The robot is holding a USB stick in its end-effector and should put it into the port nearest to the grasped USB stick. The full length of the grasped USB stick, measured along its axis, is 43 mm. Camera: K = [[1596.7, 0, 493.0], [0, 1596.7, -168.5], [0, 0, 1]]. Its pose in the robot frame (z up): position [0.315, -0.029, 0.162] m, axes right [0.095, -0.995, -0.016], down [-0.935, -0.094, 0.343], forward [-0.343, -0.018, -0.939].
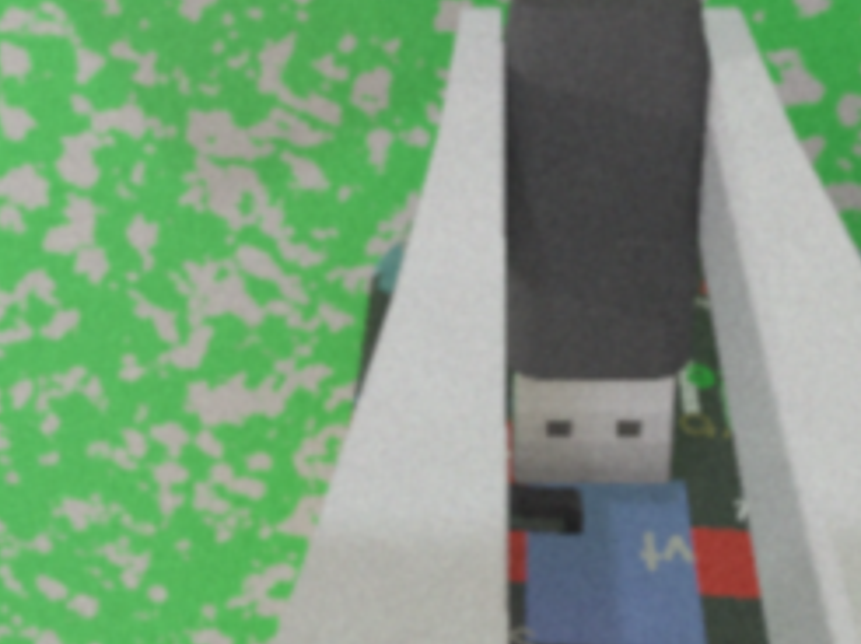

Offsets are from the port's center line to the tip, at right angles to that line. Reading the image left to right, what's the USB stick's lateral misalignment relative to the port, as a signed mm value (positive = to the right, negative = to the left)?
+6.3 mm
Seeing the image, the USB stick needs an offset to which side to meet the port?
The left
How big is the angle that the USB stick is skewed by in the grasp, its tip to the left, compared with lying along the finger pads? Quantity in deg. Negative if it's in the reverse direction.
0
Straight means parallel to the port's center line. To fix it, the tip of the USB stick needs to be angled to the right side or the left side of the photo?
It needs to be angled to the left side.
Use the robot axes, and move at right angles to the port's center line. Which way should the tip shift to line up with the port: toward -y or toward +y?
+y
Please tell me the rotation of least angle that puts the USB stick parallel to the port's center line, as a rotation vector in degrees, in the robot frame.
[0, 4, -4]
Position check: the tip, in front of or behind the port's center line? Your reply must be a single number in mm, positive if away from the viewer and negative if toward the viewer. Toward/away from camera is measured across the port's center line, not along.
-1.8
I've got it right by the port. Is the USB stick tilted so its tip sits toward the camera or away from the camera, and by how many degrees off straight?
Tip away from the camera, 4°
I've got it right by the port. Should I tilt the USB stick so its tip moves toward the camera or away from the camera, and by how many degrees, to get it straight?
Tip toward the camera, 4°
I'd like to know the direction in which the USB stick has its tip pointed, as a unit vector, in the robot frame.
[-0.99, -0.09, -0.07]
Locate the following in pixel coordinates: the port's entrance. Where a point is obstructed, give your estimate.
[505, 506]
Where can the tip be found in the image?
[590, 462]
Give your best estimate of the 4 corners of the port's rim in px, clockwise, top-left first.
[428, 477], [582, 488], [585, 536], [424, 525]
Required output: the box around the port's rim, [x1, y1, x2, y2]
[424, 477, 585, 536]
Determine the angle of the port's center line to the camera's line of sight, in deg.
47°
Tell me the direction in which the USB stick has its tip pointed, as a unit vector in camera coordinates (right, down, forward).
[0.00, 0.91, 0.41]
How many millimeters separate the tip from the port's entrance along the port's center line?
7.1 mm
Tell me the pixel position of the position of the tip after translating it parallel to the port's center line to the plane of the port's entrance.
[581, 533]
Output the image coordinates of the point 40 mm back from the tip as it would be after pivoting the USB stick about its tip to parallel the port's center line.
[644, 1]
